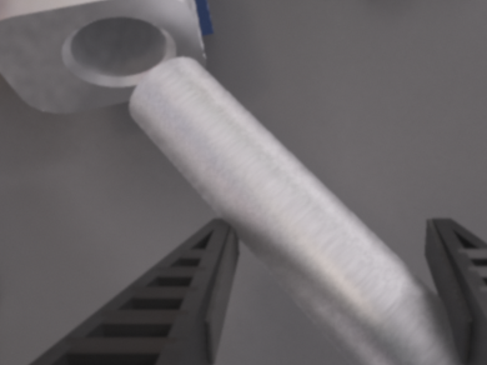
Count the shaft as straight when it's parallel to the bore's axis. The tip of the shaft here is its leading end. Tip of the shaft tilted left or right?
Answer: Left

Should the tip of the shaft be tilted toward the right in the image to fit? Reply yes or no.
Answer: yes

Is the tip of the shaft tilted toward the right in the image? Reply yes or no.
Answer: no

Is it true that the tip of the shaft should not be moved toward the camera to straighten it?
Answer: No

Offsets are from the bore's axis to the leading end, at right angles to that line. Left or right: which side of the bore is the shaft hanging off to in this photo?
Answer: right

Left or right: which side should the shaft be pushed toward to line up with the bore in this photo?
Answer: left

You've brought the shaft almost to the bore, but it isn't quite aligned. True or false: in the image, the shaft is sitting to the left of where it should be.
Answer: False

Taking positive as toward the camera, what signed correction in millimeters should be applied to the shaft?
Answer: +3.8 mm

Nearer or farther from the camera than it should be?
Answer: farther

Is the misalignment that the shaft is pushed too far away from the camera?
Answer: Yes
